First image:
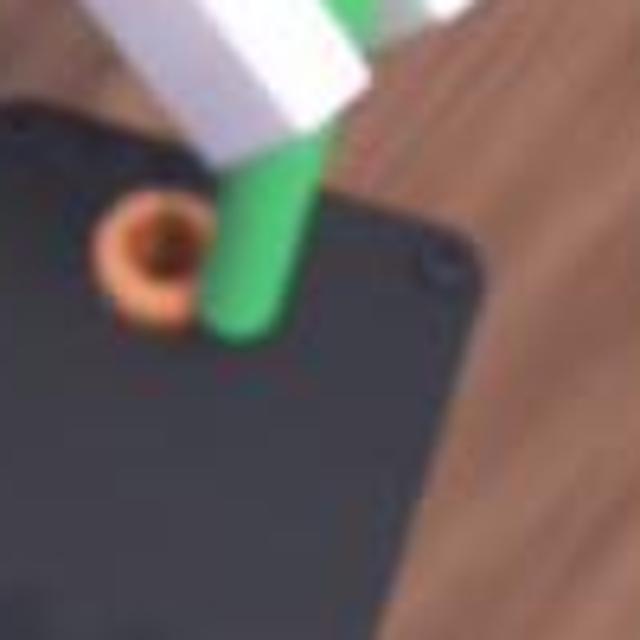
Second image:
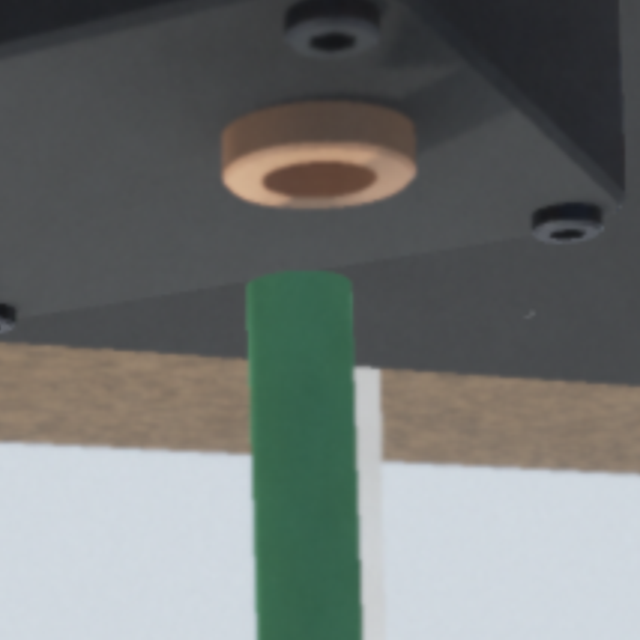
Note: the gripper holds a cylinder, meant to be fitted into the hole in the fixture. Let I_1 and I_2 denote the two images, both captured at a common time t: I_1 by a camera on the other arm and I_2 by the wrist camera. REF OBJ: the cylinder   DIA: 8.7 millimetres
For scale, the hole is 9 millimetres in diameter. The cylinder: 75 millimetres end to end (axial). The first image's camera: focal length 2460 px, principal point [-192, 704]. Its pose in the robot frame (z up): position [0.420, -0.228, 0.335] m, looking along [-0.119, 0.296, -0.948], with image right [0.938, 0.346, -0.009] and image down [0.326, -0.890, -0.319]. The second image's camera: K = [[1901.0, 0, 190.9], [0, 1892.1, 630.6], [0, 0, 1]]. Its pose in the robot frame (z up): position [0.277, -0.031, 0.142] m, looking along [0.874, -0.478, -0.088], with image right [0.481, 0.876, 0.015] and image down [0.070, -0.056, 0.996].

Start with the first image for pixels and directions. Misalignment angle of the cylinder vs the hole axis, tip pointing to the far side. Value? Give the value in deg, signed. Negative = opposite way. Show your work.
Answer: If it were straight, the cylinder would be seen about 29° from end-on
It's seen about 31° from end-on
Its tail end leans 31 - 29 = 2° to the far side, so its tip points to the near side
=> -2
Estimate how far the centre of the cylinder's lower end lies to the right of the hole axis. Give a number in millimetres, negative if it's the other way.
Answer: +8.8
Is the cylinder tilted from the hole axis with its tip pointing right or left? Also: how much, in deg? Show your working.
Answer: Tip at [235, 298]
20 mm back along its center line: [263, 196]
If it were straight, that would be at [267, 202]
The difference has a component of 5.1 px left
At about 10.2 px/mm, that's 5.1 / 10.2 = 0.5 mm
Its tail end leans asin(0.5 / 20) = 1° that way, so its tip points right
=> 1° right
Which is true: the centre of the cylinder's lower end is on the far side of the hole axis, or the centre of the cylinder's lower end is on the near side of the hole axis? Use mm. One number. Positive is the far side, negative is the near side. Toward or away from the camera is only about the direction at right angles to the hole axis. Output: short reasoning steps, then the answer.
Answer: The first image: tip at [235, 298], hole at [164, 248]
The second image: tip at [299, 286], hole at [319, 180]
Let g be the gap along the axis, d the offset away from the first image's camera, and s the offset to the right in the first image
s ≈ 8.8 mm
In the first image it looks -3.4 mm out along the axis: 0.5 g + 0.87 d - 0.03 s = -3.4
In the second image it looks 8.5 mm out along the axis: 0.95 g - 0.15 d + 0.28 s = 8.5
Solving: g = 5.3 mm, d = -6.7 mm
=> -6.7
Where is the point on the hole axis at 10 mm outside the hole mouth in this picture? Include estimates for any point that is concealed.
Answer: [177, 201]
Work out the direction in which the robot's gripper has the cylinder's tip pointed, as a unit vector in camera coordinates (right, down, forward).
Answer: [0.03, 0.35, 0.94]
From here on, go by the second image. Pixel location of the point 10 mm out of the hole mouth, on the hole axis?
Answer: [322, 306]
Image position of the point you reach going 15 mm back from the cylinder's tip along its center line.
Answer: [304, 463]
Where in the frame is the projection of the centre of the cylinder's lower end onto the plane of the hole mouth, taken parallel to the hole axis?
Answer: [297, 223]
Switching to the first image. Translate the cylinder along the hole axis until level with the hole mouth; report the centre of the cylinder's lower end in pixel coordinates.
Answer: [228, 321]
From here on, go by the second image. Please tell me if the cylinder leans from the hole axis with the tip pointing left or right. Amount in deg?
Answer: 1° left
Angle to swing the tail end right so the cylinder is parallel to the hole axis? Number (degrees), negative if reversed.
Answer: -1
